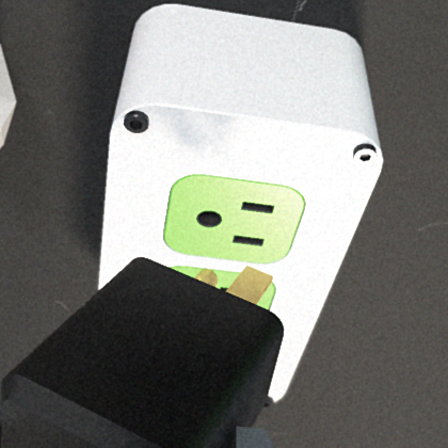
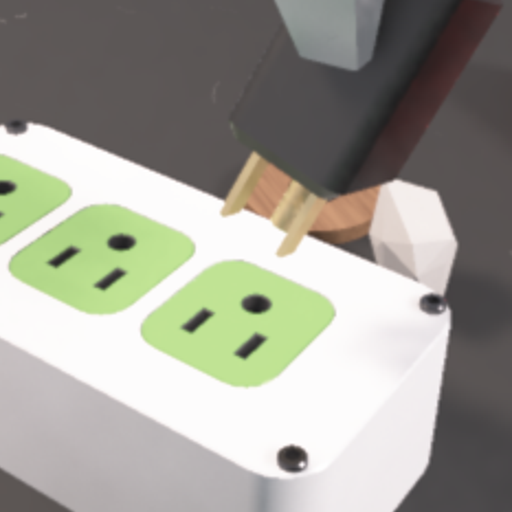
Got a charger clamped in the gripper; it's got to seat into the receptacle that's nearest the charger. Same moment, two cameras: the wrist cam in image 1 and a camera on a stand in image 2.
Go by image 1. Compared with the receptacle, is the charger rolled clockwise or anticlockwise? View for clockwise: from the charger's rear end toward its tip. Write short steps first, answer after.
Across its tip, its midline runs from x=200, y=272 to x=267, y=301
Matched to the receptacle, that would run from x=200, y=271 to x=266, y=303
So it's rolled about 3° anticlockwise
Final answer: Anticlockwise

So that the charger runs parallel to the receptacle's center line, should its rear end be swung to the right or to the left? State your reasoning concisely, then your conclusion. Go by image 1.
Tip at x=233, y=287
30 mm back along its center line: x=167, y=371
If it were straight, that would be at x=229, y=419
The difference has a component of 63.0 px to the left
At about 5.4 px/mm, that's 63.0 / 5.4 = 11.7 mm
Its rear end leans asin(11.7 / 30) = 23° that way, so its tip points to the right
Final answer: Right

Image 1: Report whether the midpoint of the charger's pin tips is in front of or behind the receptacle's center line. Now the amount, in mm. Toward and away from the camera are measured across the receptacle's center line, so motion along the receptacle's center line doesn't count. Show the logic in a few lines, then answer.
Image 1: tip at x=233, y=287, receptacle at x=232, y=222
Image 2: tip at x=267, y=231, receptacle at x=239, y=319
Let g be the gap along the axis, d the offset away from image 1's camera, and s the offset to the right in image 1
s ≈ 0.6 mm
In image 1 it looks 14.1 mm out along the axis: 0.75 g + 0.66 d = 14.1
In image 2 it looks 4.8 mm across the axis (right is positive): -0.9 d - 0.44 s = 4.8
Solving: g = 23.8 mm, d = -5.6 mm
Final answer: 5.6 mm in front

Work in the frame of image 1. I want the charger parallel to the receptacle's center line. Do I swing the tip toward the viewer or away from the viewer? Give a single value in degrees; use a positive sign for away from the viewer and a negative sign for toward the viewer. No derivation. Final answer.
-20
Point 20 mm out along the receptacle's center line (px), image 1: x=230, y=288
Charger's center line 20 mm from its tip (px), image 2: x=321, y=139
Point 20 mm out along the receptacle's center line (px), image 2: x=240, y=236
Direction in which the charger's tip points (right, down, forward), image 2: [-0.49, 0.82, 0.31]
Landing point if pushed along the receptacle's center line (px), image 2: x=264, y=329
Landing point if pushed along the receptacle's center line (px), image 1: x=235, y=206

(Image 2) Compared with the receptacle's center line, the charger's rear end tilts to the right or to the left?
Right

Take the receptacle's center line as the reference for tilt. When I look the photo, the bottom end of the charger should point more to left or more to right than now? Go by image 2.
right
